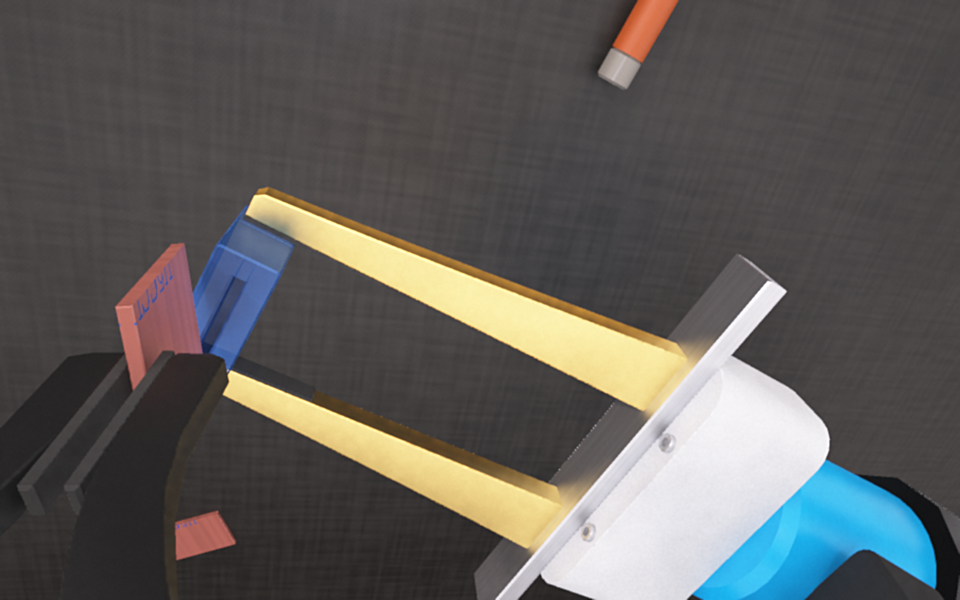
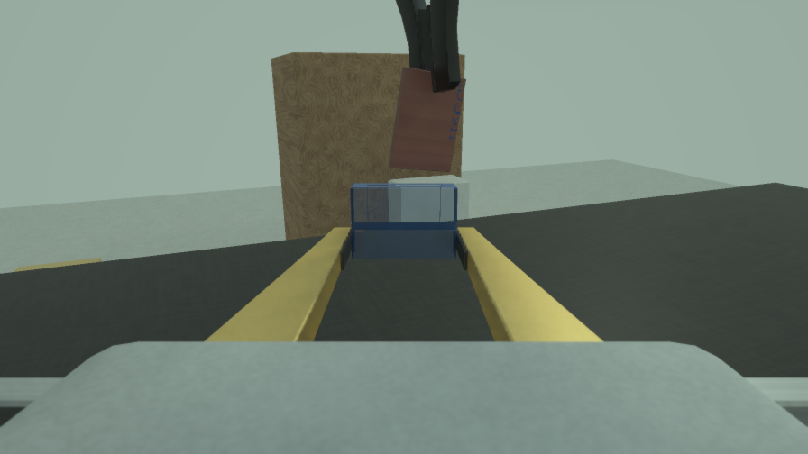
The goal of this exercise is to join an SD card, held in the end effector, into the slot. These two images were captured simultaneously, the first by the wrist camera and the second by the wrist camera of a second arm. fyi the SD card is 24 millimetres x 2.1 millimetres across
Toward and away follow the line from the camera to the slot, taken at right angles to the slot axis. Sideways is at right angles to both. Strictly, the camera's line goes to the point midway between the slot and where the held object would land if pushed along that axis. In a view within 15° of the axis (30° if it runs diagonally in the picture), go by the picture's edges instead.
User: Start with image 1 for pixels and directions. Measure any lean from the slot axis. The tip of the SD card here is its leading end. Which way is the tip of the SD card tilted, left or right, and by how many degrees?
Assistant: Left, 2 degrees
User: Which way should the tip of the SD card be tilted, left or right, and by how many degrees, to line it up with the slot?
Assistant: Right, 2 degrees
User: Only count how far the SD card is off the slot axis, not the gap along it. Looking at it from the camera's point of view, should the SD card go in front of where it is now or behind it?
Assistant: behind
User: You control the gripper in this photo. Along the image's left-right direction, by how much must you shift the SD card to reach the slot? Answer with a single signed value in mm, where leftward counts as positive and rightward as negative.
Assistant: -6 mm
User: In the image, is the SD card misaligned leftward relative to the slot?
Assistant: Yes
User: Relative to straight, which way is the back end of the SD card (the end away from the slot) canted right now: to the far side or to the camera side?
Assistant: Camera side
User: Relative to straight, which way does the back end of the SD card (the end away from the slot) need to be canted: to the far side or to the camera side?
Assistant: Far side
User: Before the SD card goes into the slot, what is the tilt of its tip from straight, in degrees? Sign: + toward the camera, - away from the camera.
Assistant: -9°
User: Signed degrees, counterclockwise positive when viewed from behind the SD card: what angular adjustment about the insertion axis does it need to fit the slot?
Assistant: -31
